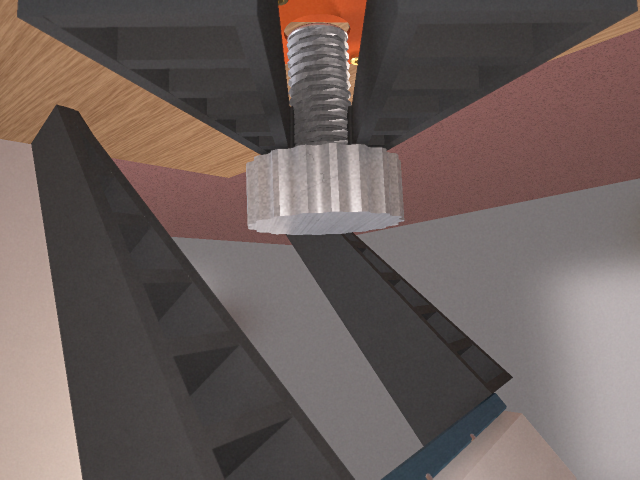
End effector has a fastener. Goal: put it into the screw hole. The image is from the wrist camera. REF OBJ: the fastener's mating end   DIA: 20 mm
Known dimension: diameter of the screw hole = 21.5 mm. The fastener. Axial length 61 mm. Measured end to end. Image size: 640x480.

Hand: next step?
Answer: It's lined up and straight, so slide it straight in.
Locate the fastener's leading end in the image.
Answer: (317, 36)
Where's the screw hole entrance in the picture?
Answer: (317, 32)
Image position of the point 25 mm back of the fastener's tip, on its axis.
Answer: (320, 111)
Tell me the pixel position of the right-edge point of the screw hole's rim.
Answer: (350, 29)
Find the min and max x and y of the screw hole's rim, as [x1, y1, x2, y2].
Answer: [283, 14, 350, 48]
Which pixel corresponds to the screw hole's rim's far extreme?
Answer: (318, 48)
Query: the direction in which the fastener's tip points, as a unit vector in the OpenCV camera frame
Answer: [-0.04, -0.99, 0.13]
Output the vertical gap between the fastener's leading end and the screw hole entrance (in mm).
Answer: 1.5 mm
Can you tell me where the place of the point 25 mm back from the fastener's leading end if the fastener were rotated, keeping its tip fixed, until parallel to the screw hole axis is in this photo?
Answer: (322, 110)
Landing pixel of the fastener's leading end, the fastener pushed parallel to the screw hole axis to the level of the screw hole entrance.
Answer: (316, 32)
